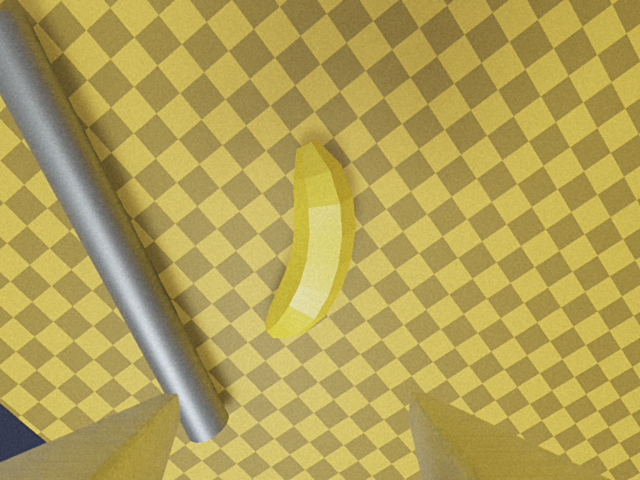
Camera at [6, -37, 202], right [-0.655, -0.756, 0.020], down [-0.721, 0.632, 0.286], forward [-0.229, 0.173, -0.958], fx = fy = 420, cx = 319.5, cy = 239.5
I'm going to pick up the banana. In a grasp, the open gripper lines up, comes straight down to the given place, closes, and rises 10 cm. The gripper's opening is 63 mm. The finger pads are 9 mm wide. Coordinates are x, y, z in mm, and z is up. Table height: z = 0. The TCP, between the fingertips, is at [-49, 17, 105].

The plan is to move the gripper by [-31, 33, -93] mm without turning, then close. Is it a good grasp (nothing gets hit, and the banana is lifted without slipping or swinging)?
No

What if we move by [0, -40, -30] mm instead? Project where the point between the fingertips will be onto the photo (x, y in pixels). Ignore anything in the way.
[390, 275]

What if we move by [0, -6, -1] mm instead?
[309, 390]

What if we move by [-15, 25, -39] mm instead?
[276, 399]

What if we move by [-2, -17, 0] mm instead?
[349, 375]
